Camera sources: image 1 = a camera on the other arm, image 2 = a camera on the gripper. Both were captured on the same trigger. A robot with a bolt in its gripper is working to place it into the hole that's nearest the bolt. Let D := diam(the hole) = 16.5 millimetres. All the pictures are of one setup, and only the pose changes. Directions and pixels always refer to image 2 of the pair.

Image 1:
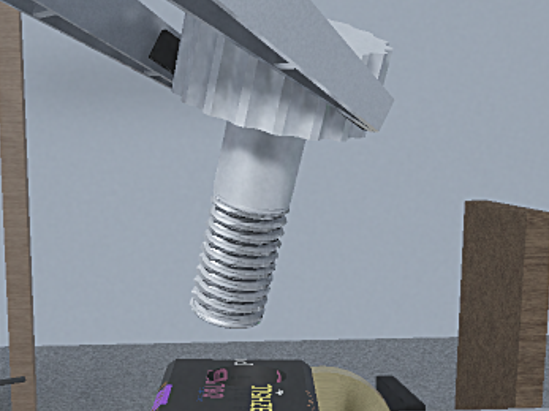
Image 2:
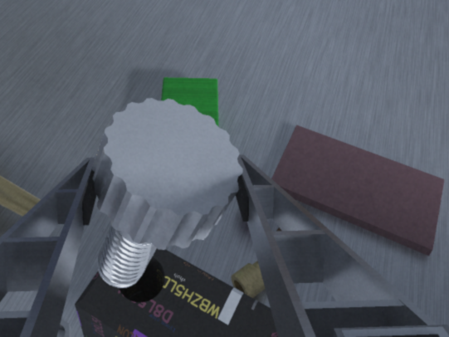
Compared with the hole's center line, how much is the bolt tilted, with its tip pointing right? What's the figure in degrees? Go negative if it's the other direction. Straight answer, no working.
-18
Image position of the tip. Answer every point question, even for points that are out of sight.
(119, 265)
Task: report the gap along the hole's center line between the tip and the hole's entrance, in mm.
12.3

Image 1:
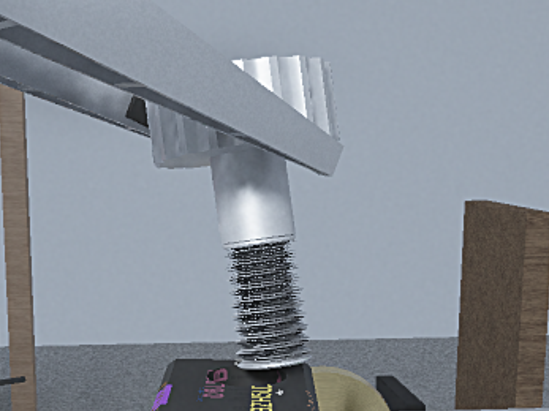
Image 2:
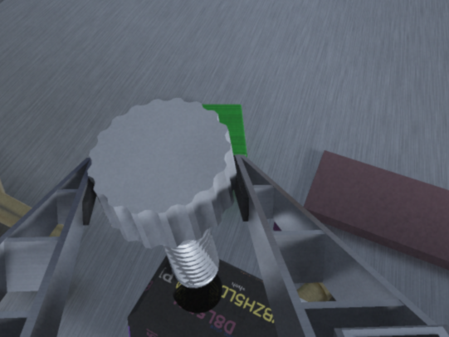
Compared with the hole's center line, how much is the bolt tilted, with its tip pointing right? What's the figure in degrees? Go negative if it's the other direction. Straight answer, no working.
11
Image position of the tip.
(196, 265)
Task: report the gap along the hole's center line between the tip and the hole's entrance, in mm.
1.6

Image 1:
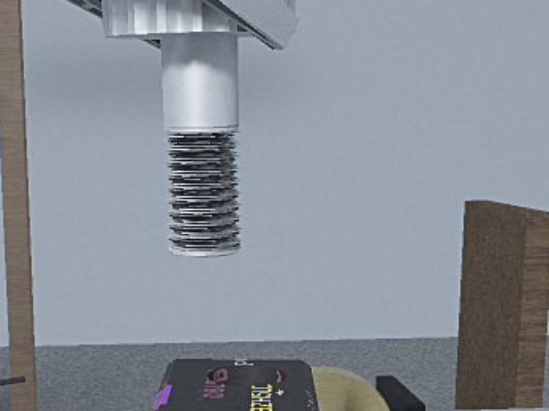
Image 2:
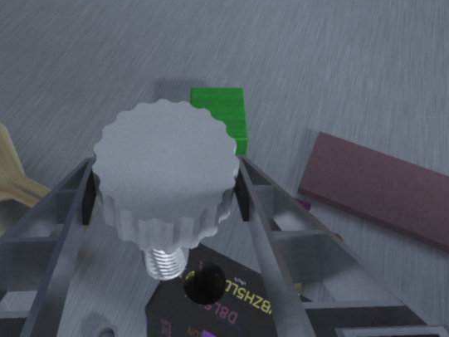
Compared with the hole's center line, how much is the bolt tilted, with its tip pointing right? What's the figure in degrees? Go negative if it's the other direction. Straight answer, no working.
-1
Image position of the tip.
(164, 257)
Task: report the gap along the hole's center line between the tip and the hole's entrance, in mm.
24.1

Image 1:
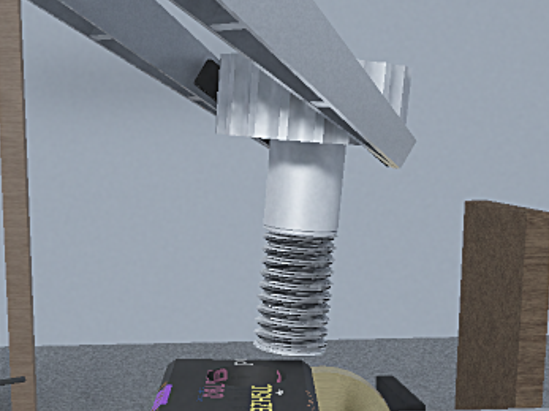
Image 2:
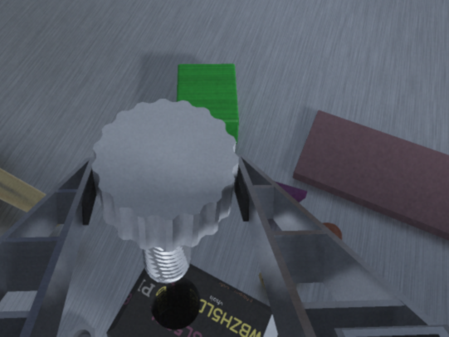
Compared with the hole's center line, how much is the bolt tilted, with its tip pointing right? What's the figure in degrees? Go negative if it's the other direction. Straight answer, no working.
-2
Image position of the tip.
(166, 260)
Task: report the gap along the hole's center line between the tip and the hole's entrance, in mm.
3.7
